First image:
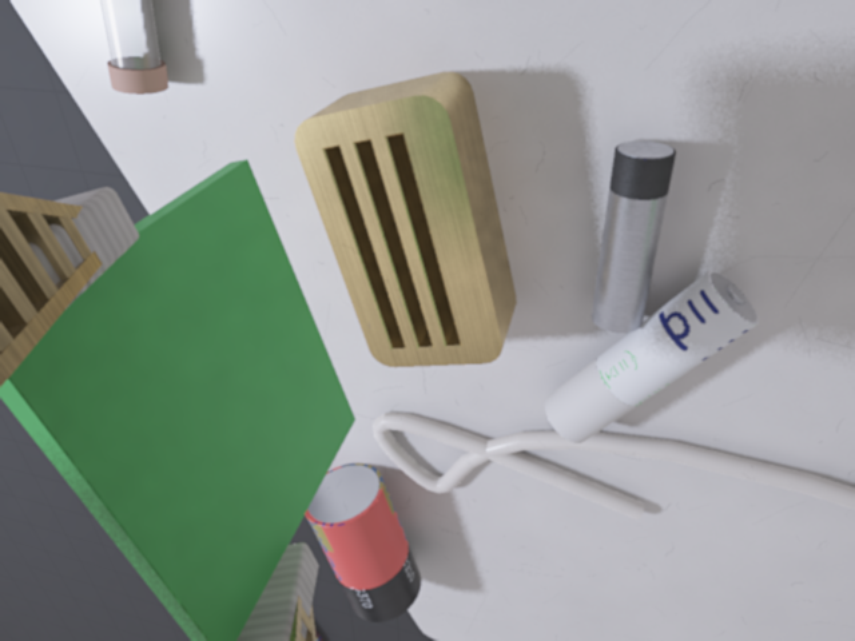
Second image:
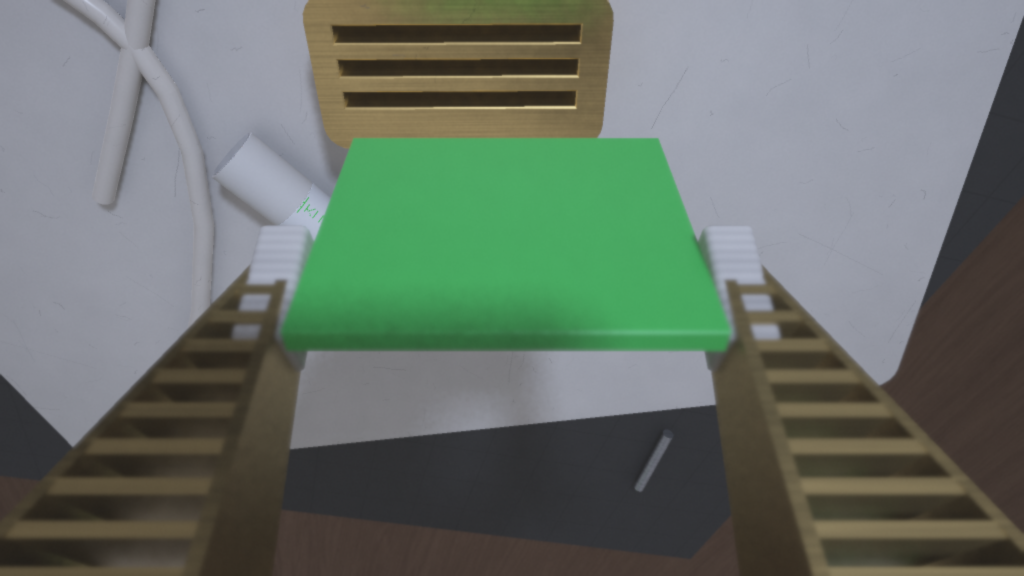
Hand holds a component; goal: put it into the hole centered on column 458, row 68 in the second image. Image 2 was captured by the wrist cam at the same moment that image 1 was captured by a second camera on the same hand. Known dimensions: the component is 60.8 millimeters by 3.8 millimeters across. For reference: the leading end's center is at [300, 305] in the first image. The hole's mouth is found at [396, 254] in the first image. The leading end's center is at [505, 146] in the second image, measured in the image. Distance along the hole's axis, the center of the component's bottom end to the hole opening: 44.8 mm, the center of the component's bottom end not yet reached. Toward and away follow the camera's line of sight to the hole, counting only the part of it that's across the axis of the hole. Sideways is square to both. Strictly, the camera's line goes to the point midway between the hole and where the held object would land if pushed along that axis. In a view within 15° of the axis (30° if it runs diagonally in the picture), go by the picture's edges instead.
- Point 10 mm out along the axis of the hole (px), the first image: [384, 272]
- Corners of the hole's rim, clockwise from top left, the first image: [354, 143], [370, 140], [432, 347], [418, 348]
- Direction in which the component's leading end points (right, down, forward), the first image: [0.27, -0.55, 0.79]
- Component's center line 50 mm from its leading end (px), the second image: [505, 317]
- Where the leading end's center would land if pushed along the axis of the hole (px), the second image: [503, 60]
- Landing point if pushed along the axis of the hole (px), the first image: [377, 215]
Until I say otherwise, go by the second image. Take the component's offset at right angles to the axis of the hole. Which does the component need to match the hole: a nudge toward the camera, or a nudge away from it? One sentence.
It needs a nudge away from the camera.
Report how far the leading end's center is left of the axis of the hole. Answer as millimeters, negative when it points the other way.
-11.4
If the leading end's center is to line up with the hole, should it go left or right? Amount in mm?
Left, 11.4 mm
